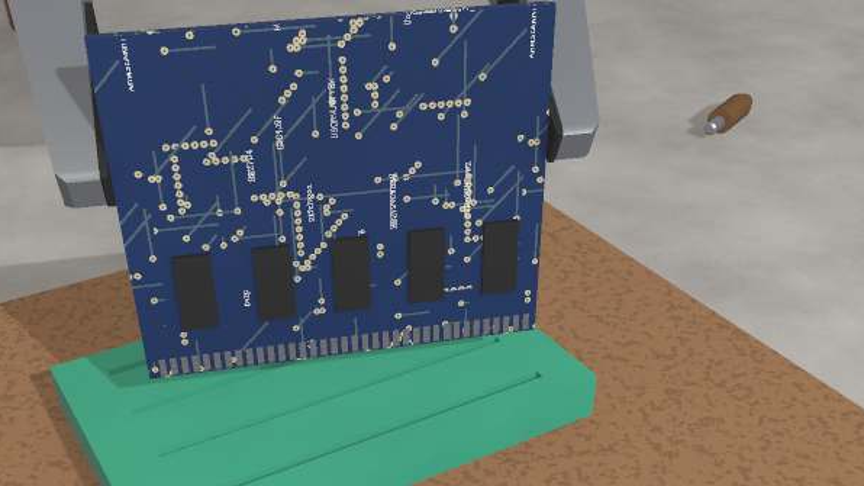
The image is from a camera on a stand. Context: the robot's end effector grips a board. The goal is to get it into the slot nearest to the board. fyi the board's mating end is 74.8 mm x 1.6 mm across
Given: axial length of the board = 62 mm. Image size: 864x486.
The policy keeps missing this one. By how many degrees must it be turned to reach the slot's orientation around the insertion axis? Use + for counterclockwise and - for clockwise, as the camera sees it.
17°

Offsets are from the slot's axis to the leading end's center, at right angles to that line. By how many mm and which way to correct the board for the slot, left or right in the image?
2.0 mm left

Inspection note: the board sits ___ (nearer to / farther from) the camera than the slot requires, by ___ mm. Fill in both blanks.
Nearer to, 0.9 mm
